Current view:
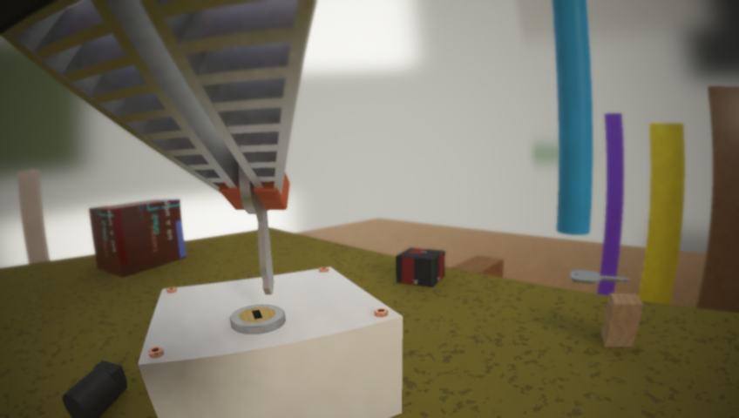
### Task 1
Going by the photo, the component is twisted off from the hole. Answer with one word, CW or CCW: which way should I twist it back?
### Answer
CCW
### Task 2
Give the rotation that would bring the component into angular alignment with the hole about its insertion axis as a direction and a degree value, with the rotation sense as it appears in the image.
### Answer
anticlockwise 26 deg
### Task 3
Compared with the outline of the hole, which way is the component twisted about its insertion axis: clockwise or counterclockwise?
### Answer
It's twisted clockwise.
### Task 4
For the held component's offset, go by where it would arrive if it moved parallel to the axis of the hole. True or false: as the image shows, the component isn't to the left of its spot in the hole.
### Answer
True
